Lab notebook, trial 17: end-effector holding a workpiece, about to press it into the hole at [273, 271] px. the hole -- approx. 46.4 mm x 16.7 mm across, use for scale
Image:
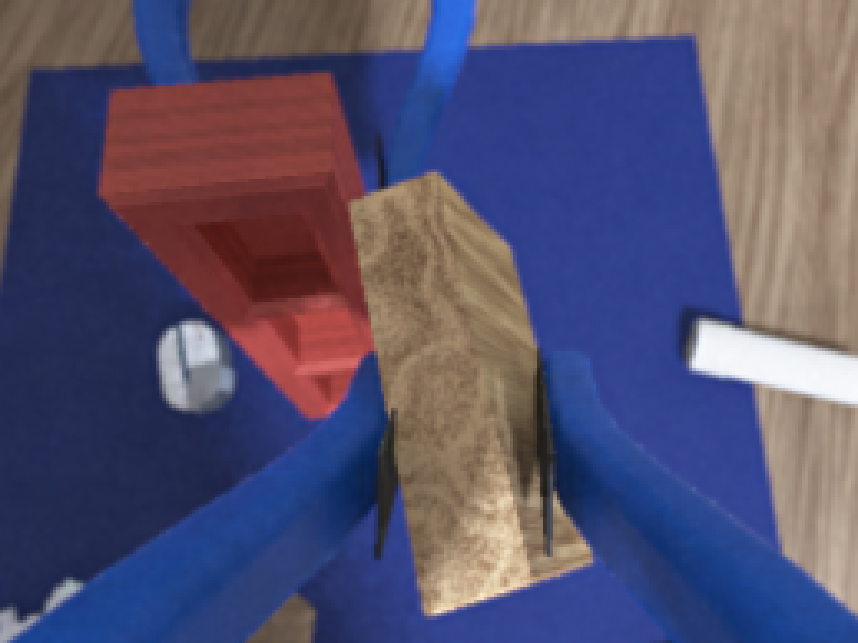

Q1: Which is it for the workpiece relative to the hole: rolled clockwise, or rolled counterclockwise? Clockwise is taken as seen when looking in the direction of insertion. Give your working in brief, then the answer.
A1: Across its leading end, its midline runs from (401, 239) to (477, 213)
Matched to the hole, that would run from (398, 236) to (479, 216)
So it's rolled about 16° counterclockwise
=> Counterclockwise
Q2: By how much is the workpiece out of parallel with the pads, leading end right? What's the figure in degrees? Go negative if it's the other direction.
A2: -15
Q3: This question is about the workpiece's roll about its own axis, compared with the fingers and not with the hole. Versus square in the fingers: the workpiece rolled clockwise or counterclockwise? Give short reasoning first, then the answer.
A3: Across its leading end, its midline runs from (401, 239) to (477, 213)
Square in the fingers, that would run from (398, 236) to (479, 216)
So it's rolled about 16° counterclockwise
=> Counterclockwise
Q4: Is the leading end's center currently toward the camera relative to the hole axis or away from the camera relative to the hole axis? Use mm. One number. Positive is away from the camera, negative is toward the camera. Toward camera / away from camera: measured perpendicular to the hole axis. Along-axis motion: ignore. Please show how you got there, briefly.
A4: Leading end at (439, 226), hole at (273, 271)
Gap along the axis ≈ 2.4 mm
Pushed straight in, it lands at (438, 212)
Its miss has a component of 46.0 px toward the camera
Scale that way ≈ 2.07 px/mm
Offset = 46.0 / 2.07 = 22.2 mm
=> -22.2
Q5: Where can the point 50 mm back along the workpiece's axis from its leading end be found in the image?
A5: (516, 562)
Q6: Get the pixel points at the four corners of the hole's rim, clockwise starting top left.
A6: (187, 230), (299, 218), (339, 302), (253, 313)
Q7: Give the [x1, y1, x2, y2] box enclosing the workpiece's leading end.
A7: [348, 169, 509, 270]
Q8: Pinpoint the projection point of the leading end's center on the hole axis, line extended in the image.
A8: (273, 284)
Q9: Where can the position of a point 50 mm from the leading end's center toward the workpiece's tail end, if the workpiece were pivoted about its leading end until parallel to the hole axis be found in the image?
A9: (466, 574)
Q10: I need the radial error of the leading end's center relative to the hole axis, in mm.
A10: 35.3 mm
